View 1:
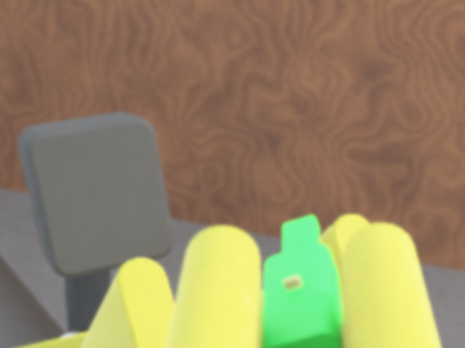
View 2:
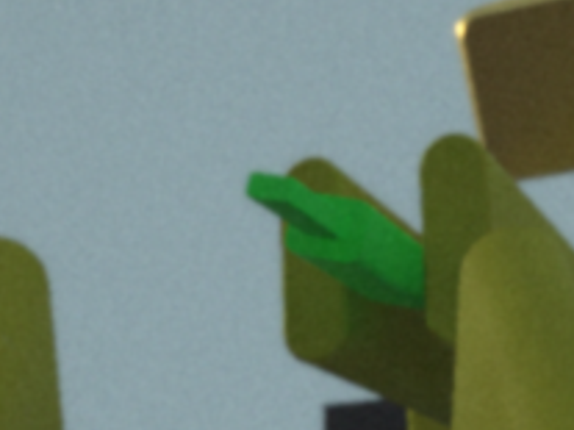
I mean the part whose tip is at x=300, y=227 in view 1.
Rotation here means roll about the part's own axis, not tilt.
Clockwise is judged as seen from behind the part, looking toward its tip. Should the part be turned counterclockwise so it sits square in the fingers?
no

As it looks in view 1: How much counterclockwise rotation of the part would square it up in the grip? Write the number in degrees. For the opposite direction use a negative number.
-17
